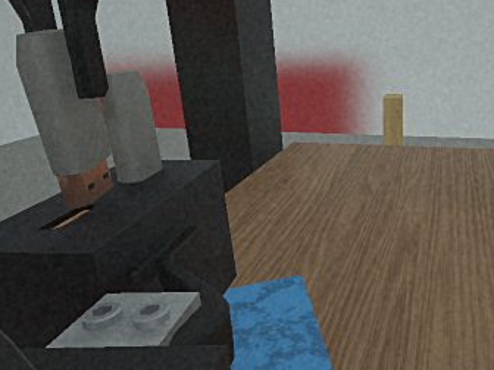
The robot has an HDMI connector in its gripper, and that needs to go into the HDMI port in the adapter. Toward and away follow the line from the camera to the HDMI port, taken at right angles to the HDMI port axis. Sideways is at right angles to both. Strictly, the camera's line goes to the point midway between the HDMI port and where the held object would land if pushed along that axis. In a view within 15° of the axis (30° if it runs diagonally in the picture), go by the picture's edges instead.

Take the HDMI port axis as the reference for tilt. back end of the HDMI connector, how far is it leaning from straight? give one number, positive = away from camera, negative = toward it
-6°

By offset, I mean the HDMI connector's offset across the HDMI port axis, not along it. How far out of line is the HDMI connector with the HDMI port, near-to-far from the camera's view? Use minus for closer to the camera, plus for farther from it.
+3.3 mm

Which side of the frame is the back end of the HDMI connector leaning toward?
Left

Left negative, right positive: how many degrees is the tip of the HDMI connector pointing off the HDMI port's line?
2°

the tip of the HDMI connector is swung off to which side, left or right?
right

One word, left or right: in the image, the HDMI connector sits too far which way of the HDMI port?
right

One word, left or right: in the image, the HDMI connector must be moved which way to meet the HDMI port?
left

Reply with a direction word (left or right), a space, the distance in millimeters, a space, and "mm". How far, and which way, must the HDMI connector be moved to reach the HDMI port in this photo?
left 5.9 mm
